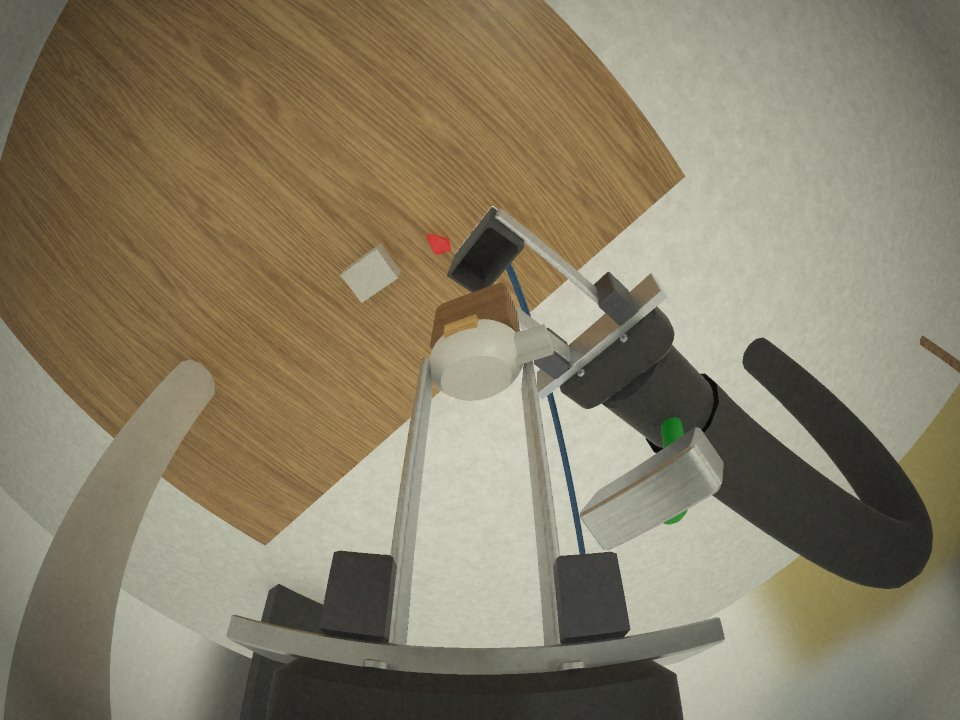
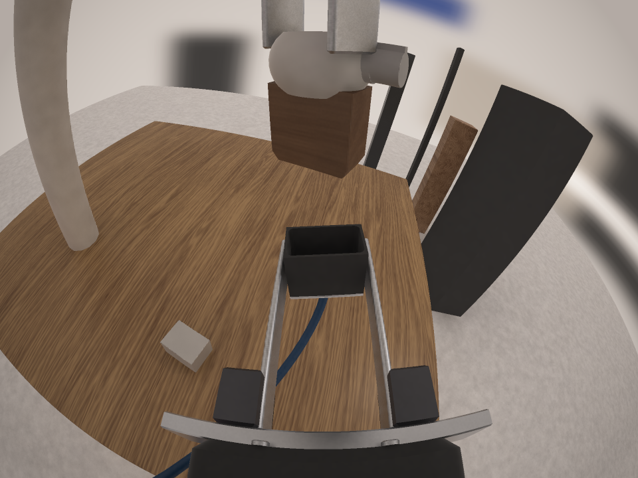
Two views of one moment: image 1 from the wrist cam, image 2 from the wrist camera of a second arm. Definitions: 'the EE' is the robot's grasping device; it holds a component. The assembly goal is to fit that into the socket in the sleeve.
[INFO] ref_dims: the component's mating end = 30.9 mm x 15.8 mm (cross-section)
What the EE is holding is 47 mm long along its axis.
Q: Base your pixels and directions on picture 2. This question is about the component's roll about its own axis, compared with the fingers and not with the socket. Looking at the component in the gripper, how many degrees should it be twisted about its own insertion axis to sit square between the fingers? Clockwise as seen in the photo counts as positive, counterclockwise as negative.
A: 22.5°
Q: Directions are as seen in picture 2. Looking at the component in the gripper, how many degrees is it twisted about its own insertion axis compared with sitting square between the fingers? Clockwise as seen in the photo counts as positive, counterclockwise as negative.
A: -22.5°
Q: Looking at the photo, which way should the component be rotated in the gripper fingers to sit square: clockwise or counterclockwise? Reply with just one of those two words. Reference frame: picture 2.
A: clockwise
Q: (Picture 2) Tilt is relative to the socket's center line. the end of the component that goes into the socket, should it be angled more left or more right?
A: right
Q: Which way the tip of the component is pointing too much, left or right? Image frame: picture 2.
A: It points too much to the left.
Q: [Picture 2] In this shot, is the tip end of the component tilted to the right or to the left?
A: It's tilted to the left.
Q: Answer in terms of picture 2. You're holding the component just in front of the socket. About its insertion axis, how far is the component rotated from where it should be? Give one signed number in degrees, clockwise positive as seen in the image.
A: +32.3°
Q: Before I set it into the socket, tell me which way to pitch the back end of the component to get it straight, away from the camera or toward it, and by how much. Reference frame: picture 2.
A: Away from the camera by 4.6°
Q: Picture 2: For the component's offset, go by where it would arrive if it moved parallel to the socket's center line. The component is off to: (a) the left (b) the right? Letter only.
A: a
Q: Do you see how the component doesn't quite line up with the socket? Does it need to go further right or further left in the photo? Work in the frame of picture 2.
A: It needs to go further right.
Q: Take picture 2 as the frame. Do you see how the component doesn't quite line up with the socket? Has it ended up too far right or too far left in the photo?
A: It's ended up too far left.
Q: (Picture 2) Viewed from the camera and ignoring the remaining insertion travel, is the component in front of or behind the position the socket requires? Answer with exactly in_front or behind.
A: in_front
